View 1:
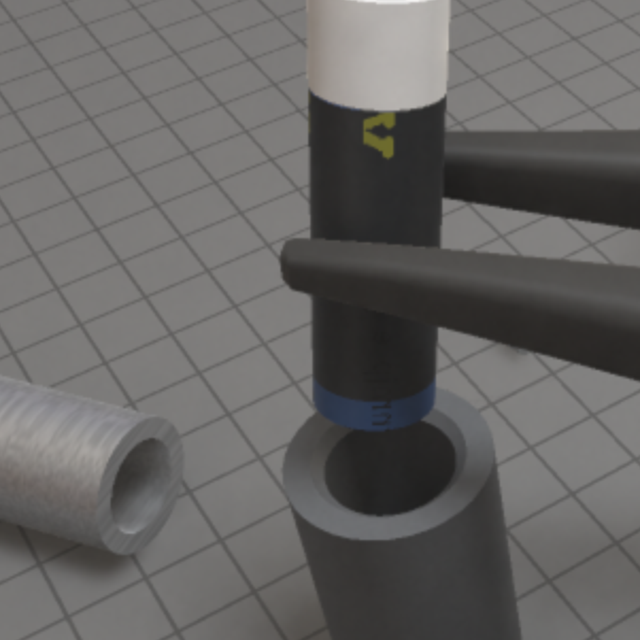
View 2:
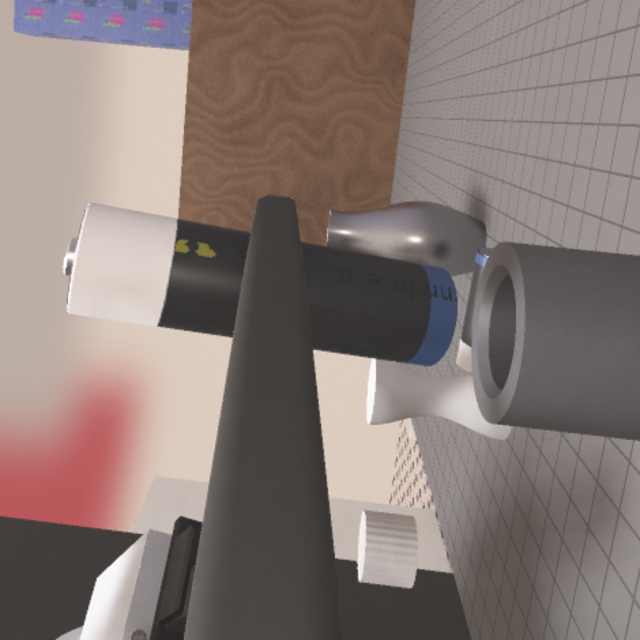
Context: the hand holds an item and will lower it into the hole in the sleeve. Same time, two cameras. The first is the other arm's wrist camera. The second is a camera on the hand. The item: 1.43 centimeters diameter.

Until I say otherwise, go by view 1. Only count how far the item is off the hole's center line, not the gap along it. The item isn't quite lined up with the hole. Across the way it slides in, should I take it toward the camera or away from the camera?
toward
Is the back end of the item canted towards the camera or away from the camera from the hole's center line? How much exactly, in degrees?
12° away
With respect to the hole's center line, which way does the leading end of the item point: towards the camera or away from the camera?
towards
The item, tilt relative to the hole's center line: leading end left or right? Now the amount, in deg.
11° left
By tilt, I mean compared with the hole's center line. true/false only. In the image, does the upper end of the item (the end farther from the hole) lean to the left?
false
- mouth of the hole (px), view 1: (388, 457)
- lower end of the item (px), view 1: (374, 400)
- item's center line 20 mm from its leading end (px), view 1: (376, 247)
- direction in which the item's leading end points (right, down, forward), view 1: [-0.10, 0.85, 0.52]
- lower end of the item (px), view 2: (434, 316)
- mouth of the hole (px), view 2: (494, 330)
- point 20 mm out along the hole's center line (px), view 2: (356, 315)
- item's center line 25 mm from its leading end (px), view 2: (267, 288)
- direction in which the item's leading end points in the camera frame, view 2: [0.96, 0.18, 0.22]
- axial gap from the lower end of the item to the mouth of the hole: 8.9 mm
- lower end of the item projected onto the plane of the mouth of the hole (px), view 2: (496, 323)
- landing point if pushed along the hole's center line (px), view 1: (385, 450)
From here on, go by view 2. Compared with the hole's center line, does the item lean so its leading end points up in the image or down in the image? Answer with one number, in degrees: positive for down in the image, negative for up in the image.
3
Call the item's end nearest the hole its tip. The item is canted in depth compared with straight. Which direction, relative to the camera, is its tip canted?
Away from the camera
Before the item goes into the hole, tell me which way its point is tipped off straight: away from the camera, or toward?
Away
